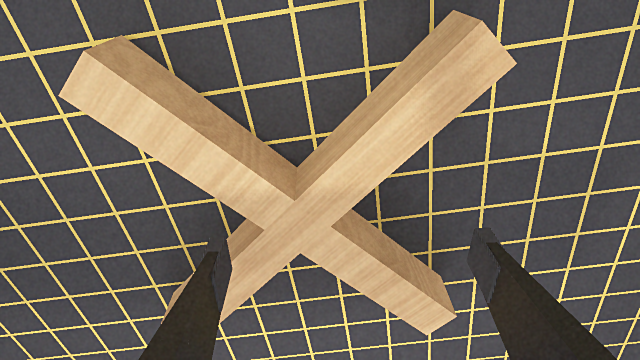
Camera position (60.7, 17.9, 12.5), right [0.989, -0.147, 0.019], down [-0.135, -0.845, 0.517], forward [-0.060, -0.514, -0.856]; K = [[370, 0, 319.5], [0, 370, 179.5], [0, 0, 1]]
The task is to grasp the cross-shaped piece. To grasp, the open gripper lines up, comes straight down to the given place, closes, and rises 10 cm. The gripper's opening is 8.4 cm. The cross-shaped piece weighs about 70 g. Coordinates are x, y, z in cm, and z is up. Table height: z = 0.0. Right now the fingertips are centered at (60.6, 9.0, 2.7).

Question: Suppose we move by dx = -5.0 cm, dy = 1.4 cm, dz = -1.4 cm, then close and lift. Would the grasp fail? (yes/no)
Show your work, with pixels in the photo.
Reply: Open fingertips: (94, 216) and (321, 208)
Their height above the table: 1.3 cm
Way in: a finger hits the cross-shaped piece at (325, 240).
Answer: yes
